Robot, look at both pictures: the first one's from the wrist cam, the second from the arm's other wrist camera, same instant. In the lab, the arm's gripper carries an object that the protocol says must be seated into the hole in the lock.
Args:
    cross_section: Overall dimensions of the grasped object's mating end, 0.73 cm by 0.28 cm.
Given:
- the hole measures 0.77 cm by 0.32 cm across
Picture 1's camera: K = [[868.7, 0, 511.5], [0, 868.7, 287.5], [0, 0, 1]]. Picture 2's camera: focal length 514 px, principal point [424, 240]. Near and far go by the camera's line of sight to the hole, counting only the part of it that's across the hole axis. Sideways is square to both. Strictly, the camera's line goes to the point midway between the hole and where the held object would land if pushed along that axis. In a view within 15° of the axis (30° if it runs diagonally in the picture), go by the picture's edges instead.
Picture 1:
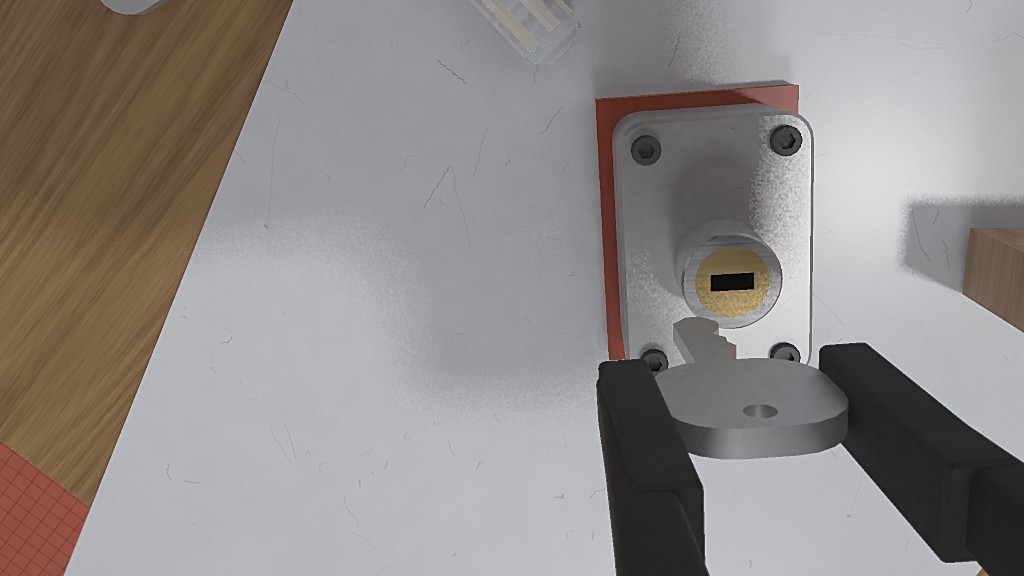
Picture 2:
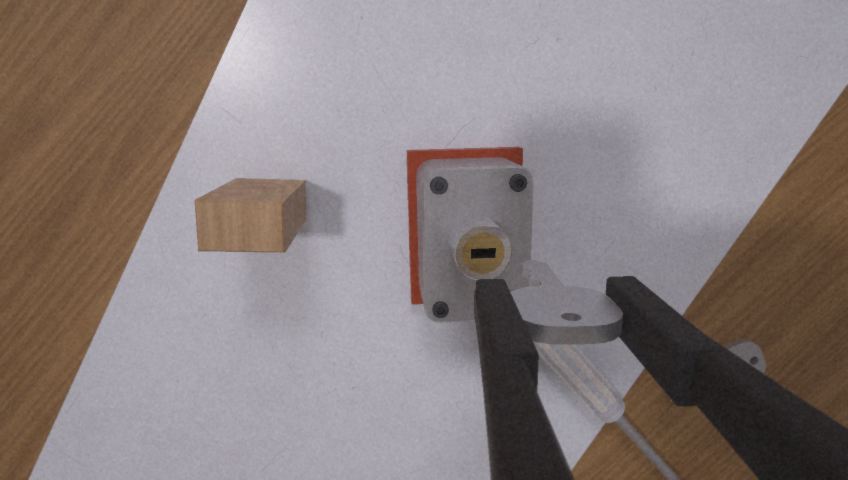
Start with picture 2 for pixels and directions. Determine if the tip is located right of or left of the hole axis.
Right
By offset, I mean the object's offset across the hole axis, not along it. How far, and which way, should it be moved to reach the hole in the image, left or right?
9.4 mm left
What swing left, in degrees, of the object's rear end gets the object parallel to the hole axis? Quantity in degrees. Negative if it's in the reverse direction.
-4
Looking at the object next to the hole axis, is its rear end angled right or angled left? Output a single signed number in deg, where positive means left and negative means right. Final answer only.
4
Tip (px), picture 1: [692, 325]
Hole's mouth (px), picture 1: [732, 282]
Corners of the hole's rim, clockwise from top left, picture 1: [710, 274], [753, 272], [753, 289], [710, 291]
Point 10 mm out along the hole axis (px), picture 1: [741, 297]
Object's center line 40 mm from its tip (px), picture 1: [761, 427]
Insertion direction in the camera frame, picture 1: [0.08, -0.26, 0.96]
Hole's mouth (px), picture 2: [483, 253]
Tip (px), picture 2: [530, 265]
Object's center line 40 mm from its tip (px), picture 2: [571, 326]
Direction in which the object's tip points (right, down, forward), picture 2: [0.00, -0.26, 0.97]
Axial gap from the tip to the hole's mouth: 18.7 mm
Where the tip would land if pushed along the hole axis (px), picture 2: [513, 246]
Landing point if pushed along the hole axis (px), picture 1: [679, 294]
